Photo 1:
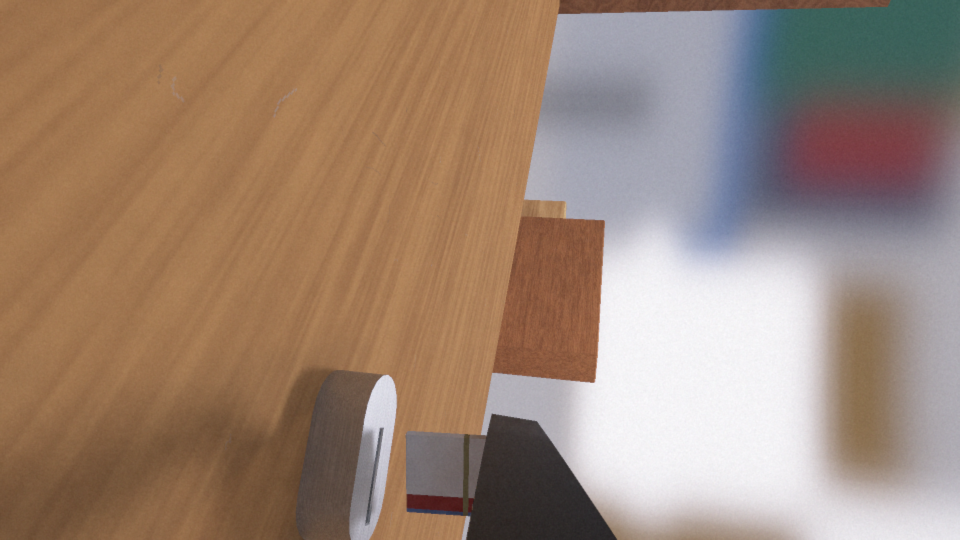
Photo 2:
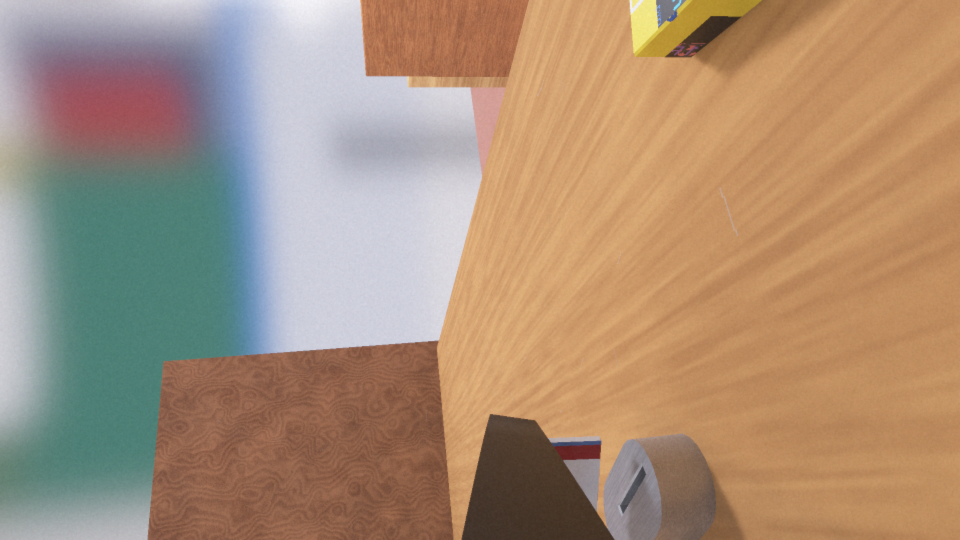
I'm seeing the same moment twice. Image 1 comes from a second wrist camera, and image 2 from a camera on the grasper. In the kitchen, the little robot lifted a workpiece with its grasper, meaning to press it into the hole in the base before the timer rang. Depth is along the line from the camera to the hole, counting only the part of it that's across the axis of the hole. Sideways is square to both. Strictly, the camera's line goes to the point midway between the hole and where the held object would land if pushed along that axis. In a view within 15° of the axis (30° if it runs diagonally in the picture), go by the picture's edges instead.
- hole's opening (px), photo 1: (374, 475)
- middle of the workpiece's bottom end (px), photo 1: (406, 471)
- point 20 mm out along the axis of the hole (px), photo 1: (445, 485)
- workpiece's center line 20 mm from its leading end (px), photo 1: (477, 476)
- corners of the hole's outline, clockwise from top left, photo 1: (380, 429), (383, 429), (369, 522), (365, 524)
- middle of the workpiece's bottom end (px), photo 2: (598, 475)
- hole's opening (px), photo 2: (631, 490)
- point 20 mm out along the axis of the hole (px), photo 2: (560, 499)
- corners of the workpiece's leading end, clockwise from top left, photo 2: (599, 436), (601, 440), (597, 513), (595, 508)
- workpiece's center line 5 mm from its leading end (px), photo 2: (580, 476)
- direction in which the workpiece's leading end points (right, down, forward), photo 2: [1.00, -0.02, 0.05]
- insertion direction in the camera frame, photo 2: [0.98, -0.05, 0.17]
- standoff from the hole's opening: 7.1 mm
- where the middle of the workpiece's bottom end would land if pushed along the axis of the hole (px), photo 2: (622, 472)
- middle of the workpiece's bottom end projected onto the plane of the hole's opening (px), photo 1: (382, 468)
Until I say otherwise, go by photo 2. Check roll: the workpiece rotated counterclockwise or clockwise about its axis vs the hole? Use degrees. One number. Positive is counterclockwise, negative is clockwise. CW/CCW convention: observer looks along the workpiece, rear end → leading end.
27
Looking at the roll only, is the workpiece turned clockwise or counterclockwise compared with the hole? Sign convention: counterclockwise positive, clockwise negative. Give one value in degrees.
27
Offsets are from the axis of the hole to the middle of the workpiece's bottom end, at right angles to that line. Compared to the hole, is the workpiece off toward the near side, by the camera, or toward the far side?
Toward the far side, 3.7 mm.
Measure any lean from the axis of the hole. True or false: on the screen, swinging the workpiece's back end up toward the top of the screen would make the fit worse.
True
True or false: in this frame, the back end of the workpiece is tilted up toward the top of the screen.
True
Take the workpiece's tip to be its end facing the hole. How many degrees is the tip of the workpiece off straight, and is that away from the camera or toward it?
6°, toward the camera
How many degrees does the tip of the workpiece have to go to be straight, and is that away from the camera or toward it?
6°, away from the camera
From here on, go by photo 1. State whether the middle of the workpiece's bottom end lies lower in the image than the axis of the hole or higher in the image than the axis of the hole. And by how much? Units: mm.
higher, 2.1 mm
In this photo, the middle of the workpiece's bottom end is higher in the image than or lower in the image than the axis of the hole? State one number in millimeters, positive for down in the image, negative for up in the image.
-2.1
